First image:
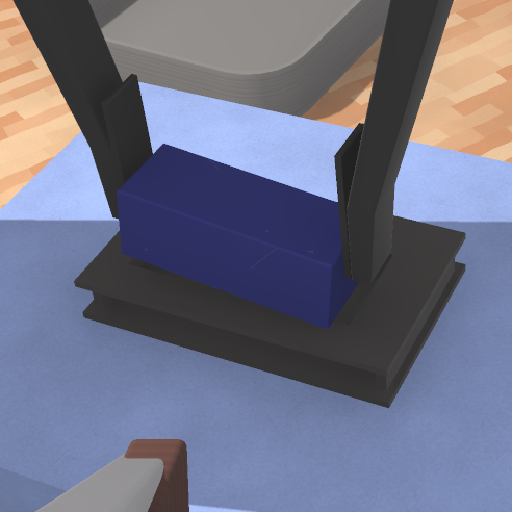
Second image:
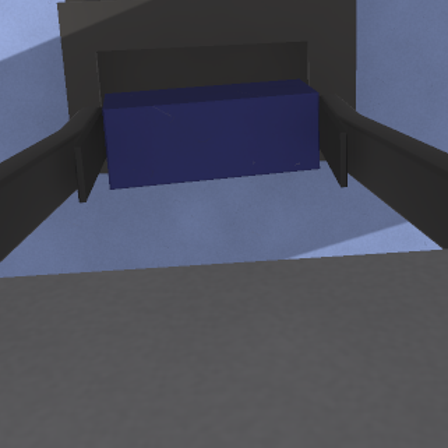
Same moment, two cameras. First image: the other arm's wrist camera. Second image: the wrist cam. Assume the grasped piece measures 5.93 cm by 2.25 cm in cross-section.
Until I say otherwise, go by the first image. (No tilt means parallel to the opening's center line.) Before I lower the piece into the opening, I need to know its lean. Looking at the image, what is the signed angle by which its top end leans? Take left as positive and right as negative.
-6°
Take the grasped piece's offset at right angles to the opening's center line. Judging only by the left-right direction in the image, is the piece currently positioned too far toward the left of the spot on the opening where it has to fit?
Yes
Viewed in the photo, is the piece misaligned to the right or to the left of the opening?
Left
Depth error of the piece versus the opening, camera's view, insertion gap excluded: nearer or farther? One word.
nearer
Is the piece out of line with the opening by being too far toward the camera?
Yes
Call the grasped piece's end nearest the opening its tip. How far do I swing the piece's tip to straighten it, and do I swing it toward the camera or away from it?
3°, toward the camera
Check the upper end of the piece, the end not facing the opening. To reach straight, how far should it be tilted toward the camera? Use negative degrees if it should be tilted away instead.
-3°
